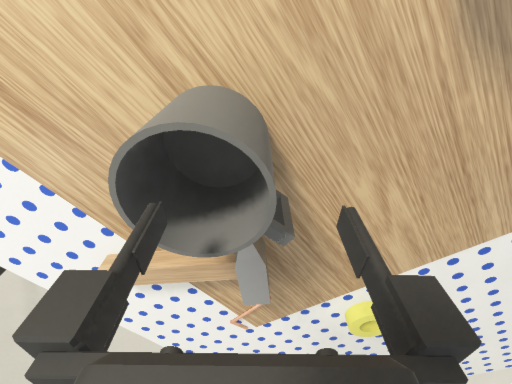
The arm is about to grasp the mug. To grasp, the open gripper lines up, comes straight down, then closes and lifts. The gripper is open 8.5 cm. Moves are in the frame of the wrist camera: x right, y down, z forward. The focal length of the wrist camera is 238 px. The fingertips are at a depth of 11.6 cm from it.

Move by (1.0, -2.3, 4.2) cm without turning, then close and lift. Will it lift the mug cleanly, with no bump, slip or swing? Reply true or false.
true

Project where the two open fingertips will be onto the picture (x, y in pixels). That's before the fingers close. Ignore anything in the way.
(204, 172) and (331, 175)

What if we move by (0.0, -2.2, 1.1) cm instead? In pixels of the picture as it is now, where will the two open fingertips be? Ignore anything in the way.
(172, 169) and (331, 172)

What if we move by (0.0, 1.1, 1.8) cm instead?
(177, 230) and (327, 233)

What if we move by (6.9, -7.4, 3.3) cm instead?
(296, 89) and (430, 92)

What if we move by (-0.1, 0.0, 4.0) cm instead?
(186, 207) and (315, 210)
